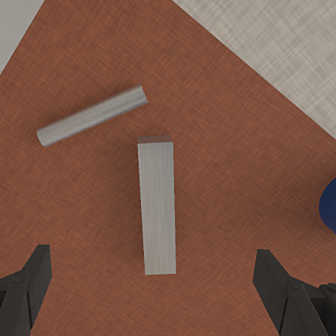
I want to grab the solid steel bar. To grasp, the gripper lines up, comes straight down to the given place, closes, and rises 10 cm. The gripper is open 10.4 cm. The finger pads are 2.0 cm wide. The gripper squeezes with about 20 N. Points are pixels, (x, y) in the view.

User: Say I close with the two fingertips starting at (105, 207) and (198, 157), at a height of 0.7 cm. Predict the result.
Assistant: It swings in the fingers, since they grip too far from its center of mass.
